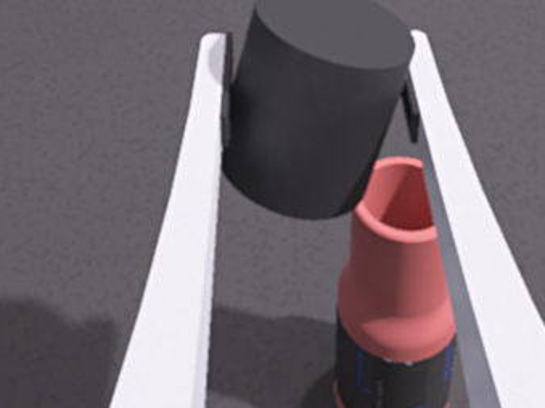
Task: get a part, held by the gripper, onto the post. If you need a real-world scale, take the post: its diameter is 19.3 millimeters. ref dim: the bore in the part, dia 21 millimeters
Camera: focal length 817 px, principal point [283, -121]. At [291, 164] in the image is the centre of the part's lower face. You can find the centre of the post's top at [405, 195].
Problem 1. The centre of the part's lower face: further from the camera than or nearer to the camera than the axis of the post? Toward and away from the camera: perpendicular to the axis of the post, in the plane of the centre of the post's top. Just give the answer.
nearer
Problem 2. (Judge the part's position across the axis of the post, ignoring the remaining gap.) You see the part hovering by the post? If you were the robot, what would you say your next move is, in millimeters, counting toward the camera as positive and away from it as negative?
-13.7 mm
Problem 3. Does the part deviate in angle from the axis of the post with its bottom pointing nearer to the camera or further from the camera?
nearer
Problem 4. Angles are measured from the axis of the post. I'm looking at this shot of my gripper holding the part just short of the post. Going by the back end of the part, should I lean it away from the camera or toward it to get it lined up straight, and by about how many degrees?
Toward the camera, 10°
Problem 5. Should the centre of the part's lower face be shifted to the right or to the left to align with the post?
right
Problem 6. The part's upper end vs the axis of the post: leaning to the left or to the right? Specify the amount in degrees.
right, 14°
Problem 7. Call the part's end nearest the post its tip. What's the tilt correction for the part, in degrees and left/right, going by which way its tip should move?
14° right
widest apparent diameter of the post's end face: 109 px
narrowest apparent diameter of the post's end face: 82 px
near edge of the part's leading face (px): [286, 218]
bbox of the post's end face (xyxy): [352, 156, 459, 240]
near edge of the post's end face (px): [407, 240]
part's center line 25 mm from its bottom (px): [334, 27]
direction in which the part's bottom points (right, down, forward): [-0.25, 0.92, 0.30]
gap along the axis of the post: 19.4 mm
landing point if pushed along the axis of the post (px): [291, 250]
